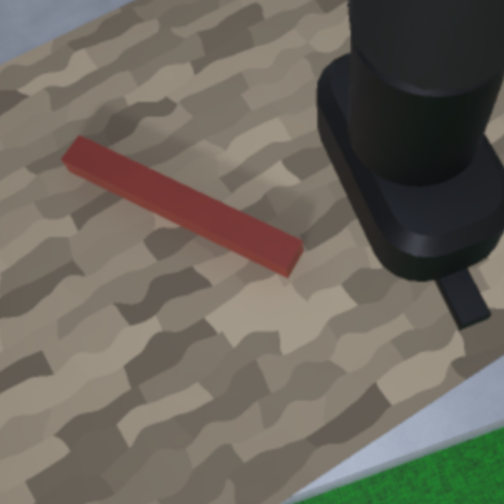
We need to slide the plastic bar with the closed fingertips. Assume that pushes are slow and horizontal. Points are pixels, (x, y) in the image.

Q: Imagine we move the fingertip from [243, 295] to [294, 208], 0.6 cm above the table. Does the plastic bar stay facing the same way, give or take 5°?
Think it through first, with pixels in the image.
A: In the image, it goes mostly up.
The center of mass is at [180, 204].
The push's line passes right of the center of mass.
Pushing up, right of the center of mass, turns it counterclockwise.
Answer: No.
